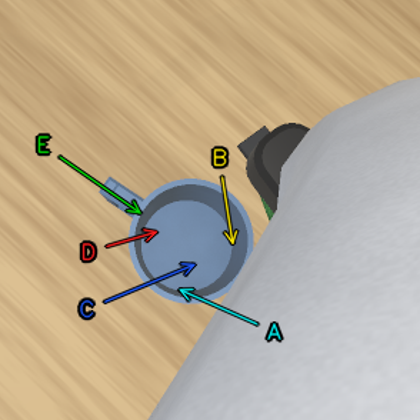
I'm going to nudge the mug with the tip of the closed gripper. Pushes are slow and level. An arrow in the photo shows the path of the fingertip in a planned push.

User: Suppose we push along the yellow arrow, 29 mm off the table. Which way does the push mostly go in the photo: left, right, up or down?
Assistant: down

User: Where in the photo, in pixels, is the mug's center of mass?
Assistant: [180, 238]

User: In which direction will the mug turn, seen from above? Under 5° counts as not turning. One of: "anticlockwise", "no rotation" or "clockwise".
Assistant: clockwise
